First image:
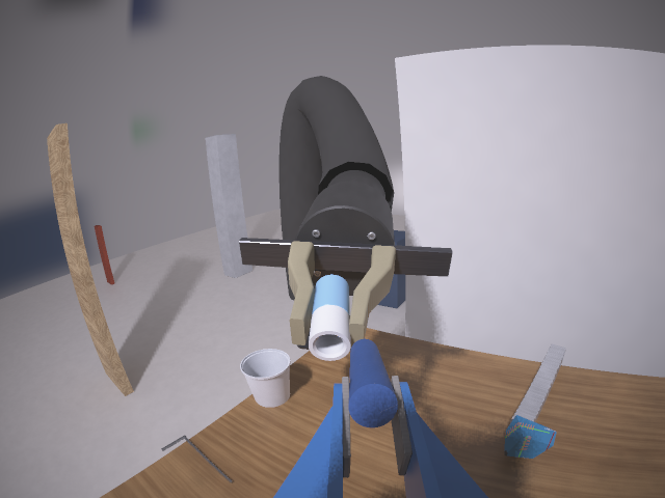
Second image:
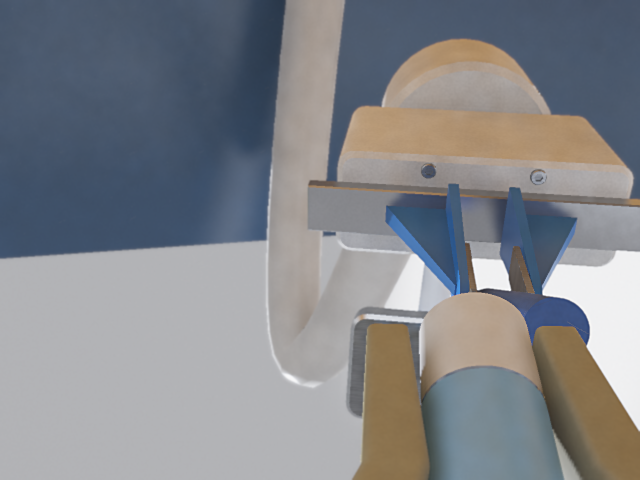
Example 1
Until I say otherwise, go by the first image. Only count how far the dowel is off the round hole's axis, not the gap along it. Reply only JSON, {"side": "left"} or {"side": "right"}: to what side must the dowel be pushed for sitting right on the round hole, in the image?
{"side": "left"}
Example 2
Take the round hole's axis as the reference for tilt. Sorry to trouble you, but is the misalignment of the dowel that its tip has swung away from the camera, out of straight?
Yes
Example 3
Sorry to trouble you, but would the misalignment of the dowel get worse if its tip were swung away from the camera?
Yes
